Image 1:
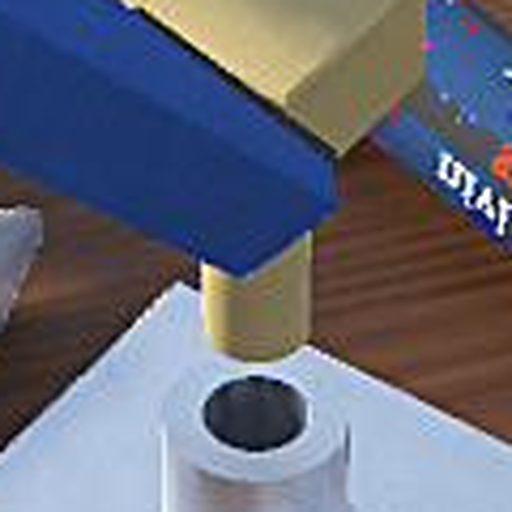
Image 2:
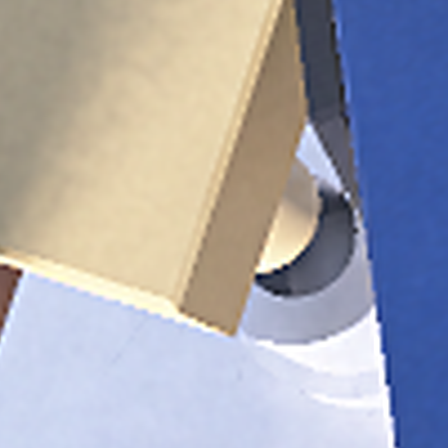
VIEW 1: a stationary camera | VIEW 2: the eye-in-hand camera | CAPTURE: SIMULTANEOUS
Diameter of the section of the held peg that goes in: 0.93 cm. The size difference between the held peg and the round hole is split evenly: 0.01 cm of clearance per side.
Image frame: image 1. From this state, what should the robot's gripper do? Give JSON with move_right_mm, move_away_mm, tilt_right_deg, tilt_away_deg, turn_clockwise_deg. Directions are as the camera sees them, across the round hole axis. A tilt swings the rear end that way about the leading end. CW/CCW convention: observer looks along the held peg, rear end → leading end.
{"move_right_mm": 0.0, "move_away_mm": 0.0, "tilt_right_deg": 0, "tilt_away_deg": 0, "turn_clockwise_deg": 0}
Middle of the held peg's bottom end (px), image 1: (256, 326)
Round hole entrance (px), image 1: (255, 413)
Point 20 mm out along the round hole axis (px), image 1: (257, 248)
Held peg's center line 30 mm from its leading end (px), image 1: (256, 64)
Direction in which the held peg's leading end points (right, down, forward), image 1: [0.01, 0.76, 0.65]
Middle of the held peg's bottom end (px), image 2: (256, 208)
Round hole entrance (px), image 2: (295, 234)
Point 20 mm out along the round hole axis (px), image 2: (219, 183)
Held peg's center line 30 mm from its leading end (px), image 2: (119, 120)
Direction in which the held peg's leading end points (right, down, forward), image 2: [0.32, 0.18, 0.93]
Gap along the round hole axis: 10.7 mm
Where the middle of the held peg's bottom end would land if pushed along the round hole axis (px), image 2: (295, 234)
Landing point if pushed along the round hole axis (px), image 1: (256, 413)
